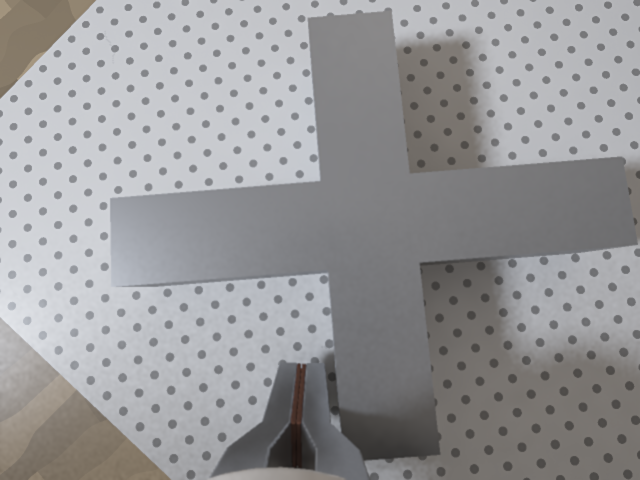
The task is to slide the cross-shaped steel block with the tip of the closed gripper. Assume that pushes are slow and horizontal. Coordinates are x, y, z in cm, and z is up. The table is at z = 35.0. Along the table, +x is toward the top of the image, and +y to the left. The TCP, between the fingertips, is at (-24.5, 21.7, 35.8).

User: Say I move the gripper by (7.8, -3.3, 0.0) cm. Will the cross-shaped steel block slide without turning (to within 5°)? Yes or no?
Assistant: Yes
